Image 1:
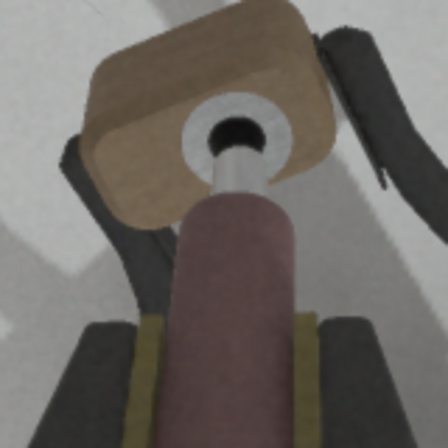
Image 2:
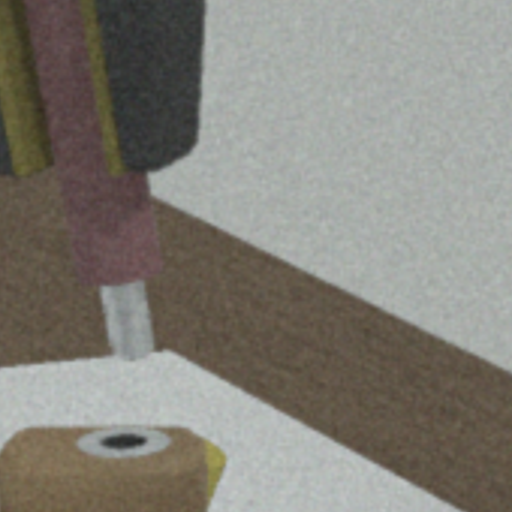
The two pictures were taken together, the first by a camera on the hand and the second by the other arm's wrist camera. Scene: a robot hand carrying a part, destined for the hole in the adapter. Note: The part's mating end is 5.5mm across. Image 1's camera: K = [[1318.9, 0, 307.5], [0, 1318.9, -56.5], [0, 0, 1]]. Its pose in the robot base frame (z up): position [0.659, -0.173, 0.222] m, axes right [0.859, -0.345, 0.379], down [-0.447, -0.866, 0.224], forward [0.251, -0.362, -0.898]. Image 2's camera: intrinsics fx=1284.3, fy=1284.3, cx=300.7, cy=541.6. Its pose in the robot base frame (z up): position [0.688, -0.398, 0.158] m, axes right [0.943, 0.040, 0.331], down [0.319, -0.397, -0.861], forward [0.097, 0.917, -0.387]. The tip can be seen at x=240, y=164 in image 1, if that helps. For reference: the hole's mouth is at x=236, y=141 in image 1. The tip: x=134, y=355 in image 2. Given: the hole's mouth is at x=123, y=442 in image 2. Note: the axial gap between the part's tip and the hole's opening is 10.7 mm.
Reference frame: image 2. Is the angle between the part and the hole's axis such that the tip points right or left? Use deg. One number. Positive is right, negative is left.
6
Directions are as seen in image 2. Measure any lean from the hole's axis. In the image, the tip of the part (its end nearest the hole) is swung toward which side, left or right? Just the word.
right
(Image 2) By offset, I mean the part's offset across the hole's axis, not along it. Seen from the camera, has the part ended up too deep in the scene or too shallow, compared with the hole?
Too deep
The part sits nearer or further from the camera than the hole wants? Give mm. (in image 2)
Further, 3 mm.
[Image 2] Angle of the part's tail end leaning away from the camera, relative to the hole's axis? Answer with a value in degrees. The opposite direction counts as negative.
-4
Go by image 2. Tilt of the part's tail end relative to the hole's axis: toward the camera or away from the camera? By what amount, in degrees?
Toward, 4°
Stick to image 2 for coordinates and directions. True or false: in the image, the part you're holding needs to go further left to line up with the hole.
True
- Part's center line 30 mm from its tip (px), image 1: x=228, y=396
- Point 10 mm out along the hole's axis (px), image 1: x=239, y=190
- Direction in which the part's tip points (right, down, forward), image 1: [-0.01, -0.47, 0.88]
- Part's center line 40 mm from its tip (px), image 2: x=77, y=26
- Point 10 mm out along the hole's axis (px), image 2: x=119, y=367
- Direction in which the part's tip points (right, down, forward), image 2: [0.10, 0.88, 0.47]
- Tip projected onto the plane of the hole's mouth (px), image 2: x=138, y=434
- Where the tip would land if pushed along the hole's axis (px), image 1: x=238, y=112
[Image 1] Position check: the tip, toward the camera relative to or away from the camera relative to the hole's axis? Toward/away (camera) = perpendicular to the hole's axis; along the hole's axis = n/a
Toward
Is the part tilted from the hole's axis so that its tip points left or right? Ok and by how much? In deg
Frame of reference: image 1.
Right, 4°
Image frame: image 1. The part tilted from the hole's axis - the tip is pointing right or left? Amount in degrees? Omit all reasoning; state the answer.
Right, 4°
